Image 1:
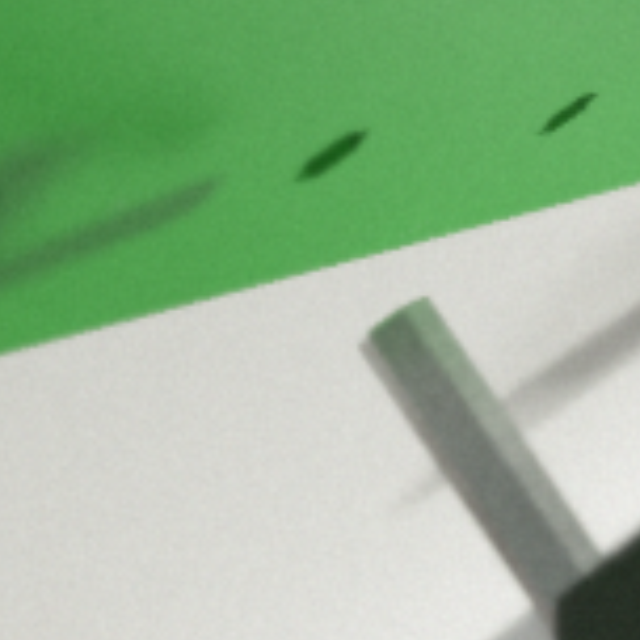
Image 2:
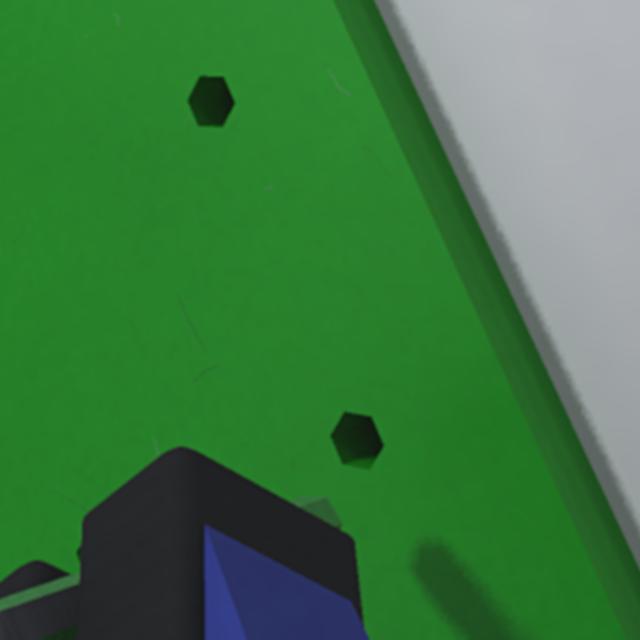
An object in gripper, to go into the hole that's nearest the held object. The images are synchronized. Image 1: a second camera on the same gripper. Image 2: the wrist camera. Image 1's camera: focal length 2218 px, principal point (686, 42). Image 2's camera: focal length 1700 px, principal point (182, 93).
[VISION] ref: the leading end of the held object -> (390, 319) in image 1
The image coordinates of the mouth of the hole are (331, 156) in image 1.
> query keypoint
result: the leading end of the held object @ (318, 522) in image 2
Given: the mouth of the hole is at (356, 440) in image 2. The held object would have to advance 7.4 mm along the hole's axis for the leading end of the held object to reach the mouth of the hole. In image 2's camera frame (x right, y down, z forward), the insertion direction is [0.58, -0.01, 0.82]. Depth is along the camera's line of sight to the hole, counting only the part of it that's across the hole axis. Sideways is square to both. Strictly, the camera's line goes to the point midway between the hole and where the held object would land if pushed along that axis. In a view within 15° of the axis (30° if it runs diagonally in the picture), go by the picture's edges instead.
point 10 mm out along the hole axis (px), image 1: (473, 357)
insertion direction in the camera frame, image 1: [-0.59, -0.78, 0.19]
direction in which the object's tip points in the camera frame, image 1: [-0.58, -0.80, 0.17]
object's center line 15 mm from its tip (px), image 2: (164, 579)
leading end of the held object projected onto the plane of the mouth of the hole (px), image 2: (381, 495)
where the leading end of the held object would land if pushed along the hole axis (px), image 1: (283, 165)

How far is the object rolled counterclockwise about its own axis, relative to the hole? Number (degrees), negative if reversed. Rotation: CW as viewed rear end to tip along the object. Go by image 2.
10

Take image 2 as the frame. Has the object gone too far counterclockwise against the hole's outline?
Yes

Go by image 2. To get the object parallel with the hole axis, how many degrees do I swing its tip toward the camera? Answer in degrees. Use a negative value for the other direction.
1

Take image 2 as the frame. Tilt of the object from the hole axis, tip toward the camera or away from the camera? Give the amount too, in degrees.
1° away

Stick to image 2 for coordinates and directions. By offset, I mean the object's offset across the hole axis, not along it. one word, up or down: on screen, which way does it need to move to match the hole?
up

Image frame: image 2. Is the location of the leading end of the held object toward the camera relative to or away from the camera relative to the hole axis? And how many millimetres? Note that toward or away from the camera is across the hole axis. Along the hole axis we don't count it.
0.2 mm toward

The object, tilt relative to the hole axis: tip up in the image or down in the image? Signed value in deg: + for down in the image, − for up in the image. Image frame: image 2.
1

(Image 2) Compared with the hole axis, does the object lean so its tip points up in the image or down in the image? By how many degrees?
1° down
